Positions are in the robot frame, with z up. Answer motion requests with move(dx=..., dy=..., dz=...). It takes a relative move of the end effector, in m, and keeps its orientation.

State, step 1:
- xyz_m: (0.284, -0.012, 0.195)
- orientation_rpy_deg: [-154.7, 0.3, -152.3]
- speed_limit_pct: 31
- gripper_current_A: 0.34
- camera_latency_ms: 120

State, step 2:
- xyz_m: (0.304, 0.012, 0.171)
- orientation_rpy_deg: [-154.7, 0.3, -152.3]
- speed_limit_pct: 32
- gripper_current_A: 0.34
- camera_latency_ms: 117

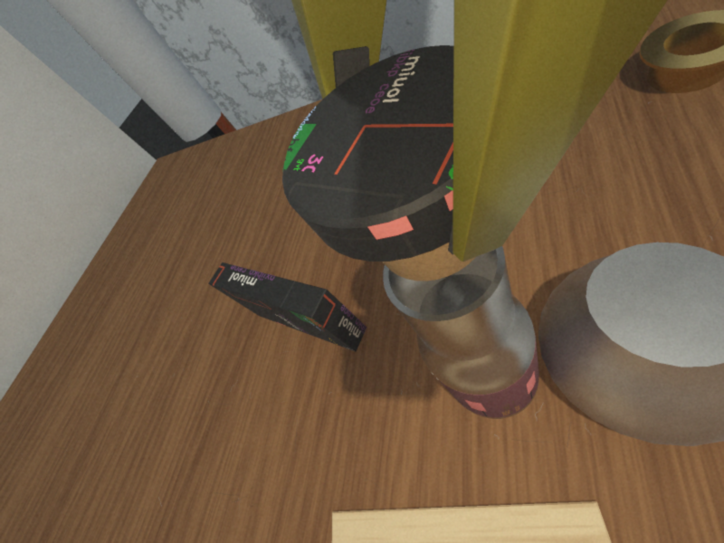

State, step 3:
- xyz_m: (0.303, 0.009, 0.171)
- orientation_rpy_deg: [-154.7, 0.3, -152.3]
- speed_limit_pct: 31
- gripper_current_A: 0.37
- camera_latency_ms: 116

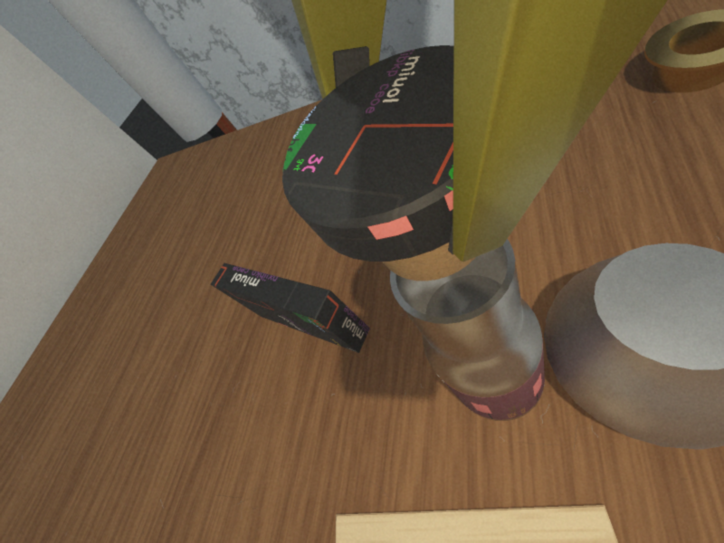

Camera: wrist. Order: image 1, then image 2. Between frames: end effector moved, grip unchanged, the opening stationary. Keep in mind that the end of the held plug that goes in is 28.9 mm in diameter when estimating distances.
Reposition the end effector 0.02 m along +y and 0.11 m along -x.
move(dx=-0.110, dy=0.020, dz=0.000)
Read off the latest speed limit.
31%
